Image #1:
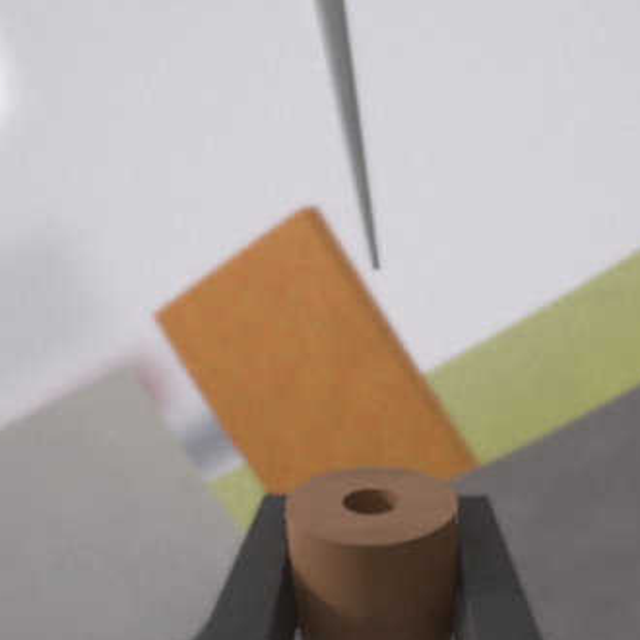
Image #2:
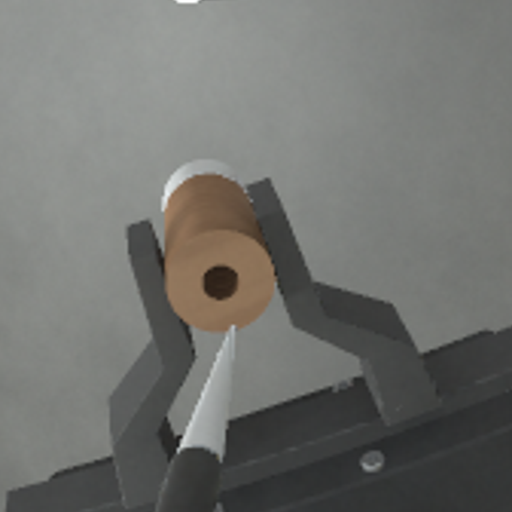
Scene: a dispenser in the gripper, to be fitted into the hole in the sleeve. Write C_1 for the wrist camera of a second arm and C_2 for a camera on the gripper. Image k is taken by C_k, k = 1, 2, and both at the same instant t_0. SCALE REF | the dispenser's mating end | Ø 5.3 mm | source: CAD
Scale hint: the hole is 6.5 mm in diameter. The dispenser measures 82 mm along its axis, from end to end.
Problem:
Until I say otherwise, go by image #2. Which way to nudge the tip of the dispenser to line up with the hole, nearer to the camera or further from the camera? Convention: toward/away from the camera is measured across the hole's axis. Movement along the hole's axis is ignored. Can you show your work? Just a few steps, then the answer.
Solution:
Image #2: tip at (233, 328), hole at (220, 282)
Image #1: tip at (375, 270), hole at (371, 501)
Let g be the gap along the axis, d the offset away from image #2's camera, and s the offset to the right in image #2
s ≈ 0.7 mm
In image #2 it looks 6.9 mm out along the axis: 0.37 g + 0.93 d - 0.01 s = 6.9
In image #1 it looks 23.7 mm out along the axis: 0.89 g - 0.45 d - 0.08 s = 23.7
Solving: g = 25.3 mm, d = -2.7 mm
Answer: further
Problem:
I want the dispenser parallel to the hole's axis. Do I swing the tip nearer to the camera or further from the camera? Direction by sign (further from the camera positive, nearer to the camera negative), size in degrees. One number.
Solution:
-2
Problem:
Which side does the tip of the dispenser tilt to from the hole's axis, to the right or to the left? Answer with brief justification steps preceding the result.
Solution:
Tip at (233, 328)
30 mm back along its center line: (206, 431)
If it were straight, that would be at (253, 433)
The difference has a component of 45.5 px to the left
At about 8.65 px/mm, that's 45.5 / 8.65 = 5.3 mm
Its back end leans asin(5.3 / 30) = 10° that way, so its tip points to the right
Answer: right
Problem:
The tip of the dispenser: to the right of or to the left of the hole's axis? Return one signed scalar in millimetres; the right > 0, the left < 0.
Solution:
+0.7
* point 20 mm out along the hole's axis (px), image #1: (366, 325)
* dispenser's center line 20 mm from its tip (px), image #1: (341, 88)
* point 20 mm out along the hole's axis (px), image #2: (229, 330)
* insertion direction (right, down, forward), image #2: [0.01, -0.22, 0.97]
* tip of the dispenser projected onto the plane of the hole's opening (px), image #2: (221, 268)
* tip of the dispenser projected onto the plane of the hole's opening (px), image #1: (380, 491)
